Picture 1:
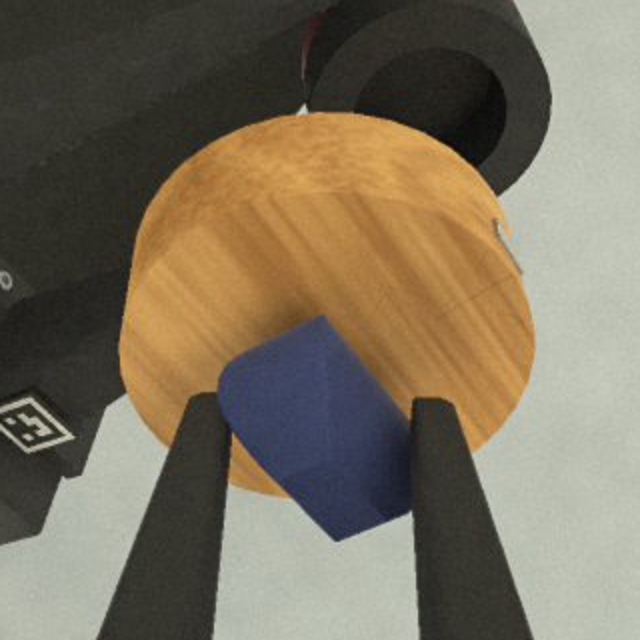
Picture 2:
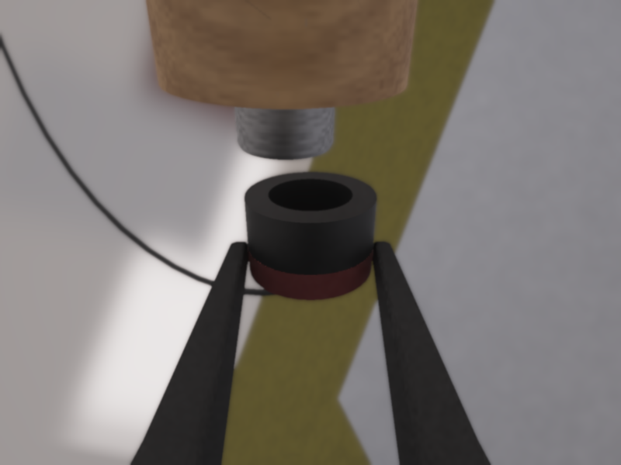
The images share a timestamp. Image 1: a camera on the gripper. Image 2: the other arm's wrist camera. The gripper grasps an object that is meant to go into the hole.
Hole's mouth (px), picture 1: x=429, y=120
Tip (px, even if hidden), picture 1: x=319, y=217
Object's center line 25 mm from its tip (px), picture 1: x=324, y=329
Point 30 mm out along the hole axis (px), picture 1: x=458, y=225
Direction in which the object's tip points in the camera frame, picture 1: [0.00, -0.66, 0.75]
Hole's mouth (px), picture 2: x=310, y=193
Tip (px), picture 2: x=285, y=144
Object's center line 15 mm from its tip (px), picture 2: x=284, y=76
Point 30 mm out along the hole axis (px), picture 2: x=310, y=85
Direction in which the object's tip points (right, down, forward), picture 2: [-0.02, 0.87, 0.50]
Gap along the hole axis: 19.8 mm
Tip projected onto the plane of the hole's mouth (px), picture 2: x=287, y=221
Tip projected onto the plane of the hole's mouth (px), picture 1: x=312, y=150
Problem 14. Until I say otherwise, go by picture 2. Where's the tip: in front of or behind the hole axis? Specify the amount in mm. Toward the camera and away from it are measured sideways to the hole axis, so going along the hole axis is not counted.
In front, 18.0 mm
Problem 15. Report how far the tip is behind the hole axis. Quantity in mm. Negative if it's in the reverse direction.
-18.0
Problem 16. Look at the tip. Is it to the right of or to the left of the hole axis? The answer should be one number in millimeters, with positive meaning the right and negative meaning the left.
-6.2
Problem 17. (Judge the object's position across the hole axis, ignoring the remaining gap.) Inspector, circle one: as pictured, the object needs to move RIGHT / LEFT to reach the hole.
Right
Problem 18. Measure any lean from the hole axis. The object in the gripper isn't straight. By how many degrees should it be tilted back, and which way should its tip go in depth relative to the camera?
2°, tip toward the camera
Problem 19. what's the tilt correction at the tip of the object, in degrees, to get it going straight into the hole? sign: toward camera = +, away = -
+2°
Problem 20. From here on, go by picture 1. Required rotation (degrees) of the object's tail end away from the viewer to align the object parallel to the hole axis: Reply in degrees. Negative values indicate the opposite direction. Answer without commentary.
-2
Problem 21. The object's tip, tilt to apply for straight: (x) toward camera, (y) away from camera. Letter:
y
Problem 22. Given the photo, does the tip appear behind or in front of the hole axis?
Behind
